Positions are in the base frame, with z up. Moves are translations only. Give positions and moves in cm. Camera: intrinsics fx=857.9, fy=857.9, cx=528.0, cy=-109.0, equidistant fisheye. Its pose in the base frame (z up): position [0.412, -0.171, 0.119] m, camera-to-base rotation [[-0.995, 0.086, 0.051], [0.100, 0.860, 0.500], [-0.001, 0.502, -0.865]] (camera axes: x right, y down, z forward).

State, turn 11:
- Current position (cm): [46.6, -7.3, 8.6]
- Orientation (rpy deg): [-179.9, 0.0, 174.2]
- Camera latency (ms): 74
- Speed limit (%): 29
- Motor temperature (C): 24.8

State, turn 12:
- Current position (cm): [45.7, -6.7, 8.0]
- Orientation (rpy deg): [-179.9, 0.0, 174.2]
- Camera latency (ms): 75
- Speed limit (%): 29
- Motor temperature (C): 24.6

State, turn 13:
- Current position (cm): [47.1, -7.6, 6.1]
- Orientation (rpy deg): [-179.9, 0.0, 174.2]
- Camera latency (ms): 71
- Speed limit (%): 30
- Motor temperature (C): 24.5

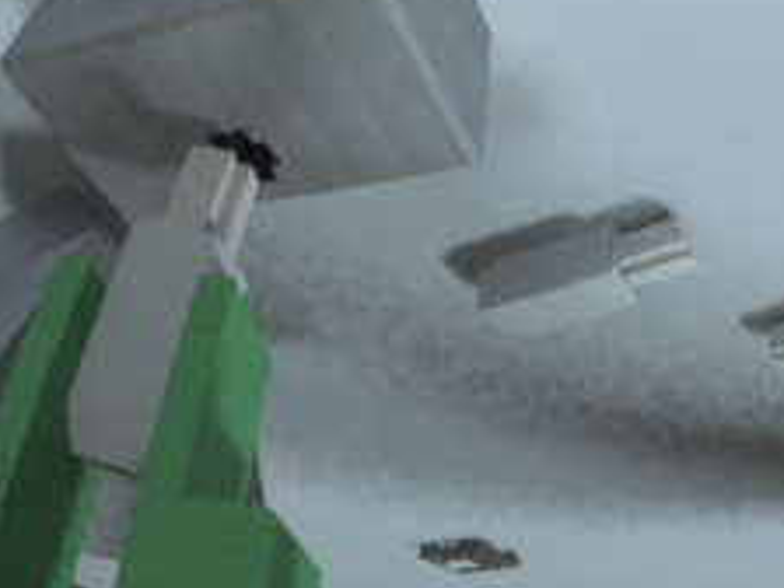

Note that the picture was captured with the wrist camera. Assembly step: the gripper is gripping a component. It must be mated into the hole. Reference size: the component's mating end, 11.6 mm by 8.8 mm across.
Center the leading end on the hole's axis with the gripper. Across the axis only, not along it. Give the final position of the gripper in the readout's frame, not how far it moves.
[46.9, -7.5, 6.1]
